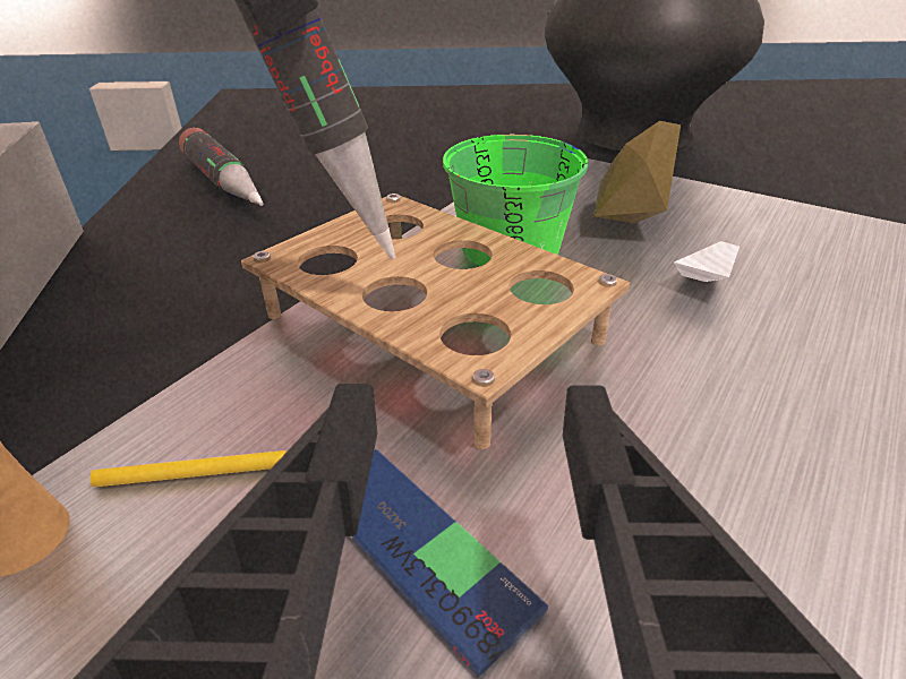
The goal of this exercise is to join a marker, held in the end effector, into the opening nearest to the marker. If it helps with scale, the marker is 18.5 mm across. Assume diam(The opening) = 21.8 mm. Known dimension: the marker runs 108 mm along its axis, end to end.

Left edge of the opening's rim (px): [362, 295]
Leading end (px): [392, 258]
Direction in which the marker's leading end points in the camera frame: [0.35, 0.80, 0.48]
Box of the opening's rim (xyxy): [362, 276, 427, 311]
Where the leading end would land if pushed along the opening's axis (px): [396, 298]
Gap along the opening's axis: 15.2 mm
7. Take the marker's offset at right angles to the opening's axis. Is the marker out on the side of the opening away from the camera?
No
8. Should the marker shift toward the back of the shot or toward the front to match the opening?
Toward the back
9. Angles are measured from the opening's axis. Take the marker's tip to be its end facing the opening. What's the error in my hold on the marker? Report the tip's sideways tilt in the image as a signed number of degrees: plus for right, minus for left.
19°
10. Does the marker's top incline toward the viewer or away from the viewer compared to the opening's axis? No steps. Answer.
Away
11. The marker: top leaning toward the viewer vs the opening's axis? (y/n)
No
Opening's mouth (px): [394, 293]
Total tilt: 21 deg
